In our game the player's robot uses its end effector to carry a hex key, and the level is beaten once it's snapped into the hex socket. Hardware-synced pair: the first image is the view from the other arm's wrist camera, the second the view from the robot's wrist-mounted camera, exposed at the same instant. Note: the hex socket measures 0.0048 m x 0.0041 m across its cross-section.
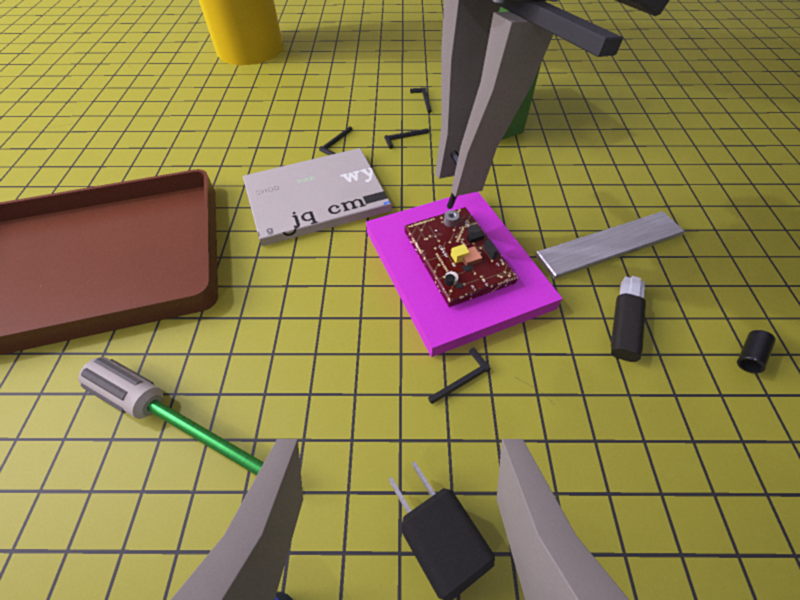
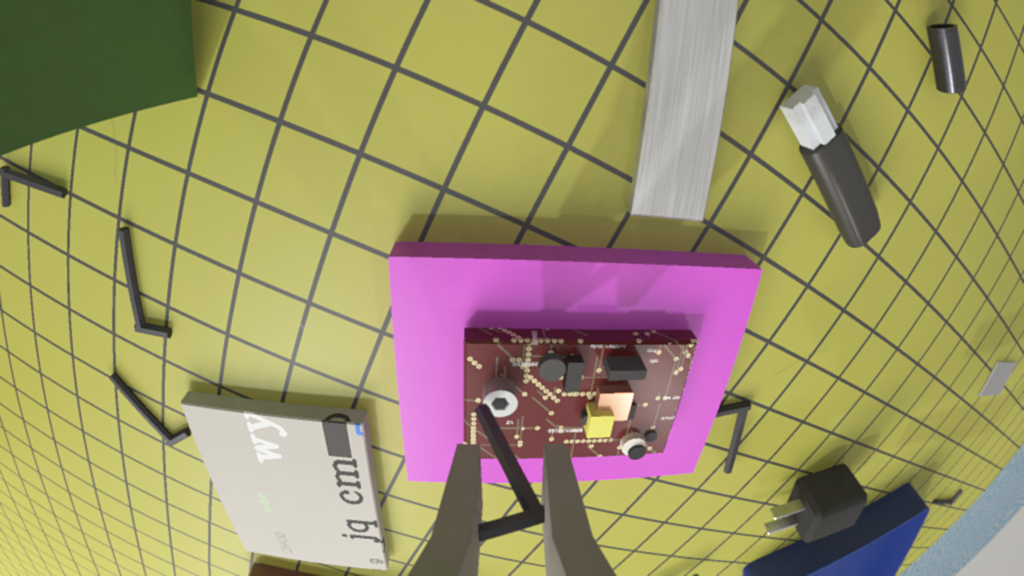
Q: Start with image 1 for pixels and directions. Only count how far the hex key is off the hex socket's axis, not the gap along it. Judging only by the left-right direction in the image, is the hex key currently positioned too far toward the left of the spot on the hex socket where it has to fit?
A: Yes
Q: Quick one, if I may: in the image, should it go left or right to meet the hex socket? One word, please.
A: right
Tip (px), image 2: (481, 408)
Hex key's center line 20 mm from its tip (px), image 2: (507, 460)
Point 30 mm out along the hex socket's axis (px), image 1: (456, 177)
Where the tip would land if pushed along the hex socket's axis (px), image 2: (481, 401)
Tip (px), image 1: (449, 206)
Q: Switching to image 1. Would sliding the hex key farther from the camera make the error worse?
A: Yes
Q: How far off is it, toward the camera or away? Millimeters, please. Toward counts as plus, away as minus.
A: -4.7 mm
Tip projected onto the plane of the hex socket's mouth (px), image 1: (449, 209)
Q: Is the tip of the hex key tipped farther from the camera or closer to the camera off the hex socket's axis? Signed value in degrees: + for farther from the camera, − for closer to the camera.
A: +15
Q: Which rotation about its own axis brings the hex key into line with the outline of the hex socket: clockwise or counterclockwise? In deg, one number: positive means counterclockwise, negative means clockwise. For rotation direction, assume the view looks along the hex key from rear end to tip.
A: -3
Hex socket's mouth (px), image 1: (451, 215)
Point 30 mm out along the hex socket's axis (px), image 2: (505, 487)
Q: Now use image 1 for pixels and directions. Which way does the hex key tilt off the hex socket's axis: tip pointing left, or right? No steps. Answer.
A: Left
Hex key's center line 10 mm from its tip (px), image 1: (453, 198)
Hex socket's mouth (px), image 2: (500, 404)
